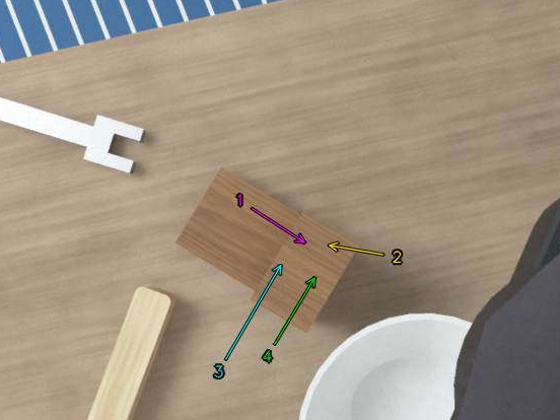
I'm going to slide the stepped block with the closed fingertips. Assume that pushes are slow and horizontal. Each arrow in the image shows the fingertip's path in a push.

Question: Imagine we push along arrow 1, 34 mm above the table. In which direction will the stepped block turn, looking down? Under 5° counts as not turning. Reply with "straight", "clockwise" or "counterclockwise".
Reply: clockwise
